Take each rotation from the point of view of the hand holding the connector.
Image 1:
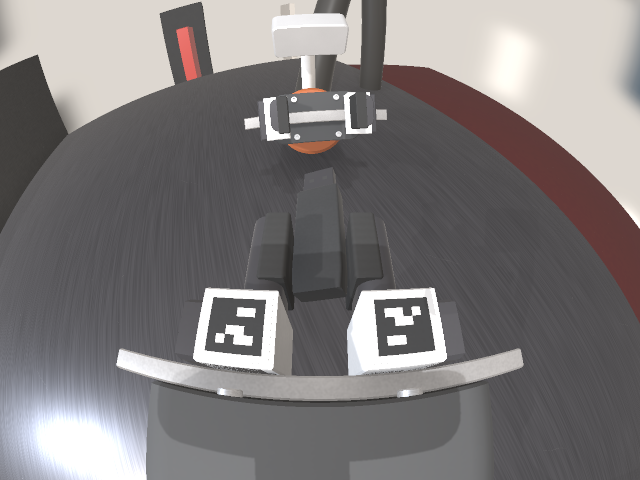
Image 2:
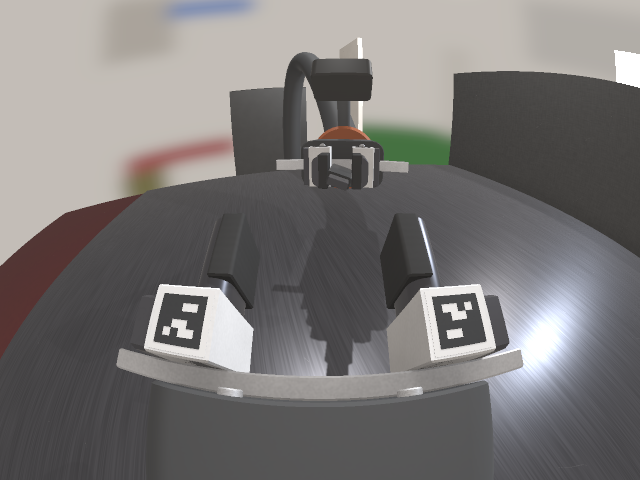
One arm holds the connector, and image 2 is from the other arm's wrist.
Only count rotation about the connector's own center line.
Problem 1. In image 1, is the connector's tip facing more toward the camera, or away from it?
away
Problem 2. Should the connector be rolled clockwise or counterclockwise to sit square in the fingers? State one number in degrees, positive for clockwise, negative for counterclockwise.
+18.5
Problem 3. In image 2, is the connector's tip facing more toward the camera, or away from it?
toward
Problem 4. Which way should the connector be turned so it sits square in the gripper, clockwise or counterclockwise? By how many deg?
clockwise, 18.5°
